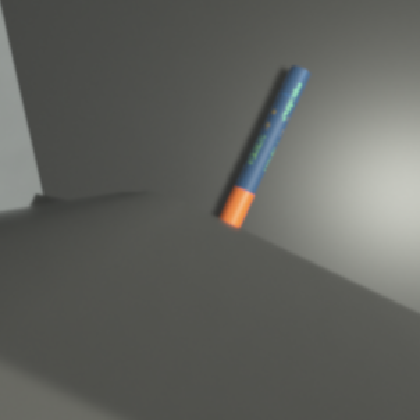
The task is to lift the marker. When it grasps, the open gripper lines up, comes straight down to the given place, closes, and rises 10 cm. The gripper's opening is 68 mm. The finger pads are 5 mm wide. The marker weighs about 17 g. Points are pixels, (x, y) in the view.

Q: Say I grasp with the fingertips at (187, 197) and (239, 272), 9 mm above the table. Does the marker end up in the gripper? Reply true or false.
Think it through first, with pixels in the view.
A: Way in: clear.
The fingers overlap it by 7 mm from their tips.
They only catch its edge, so the first finger pushes it aside.
Answer: false
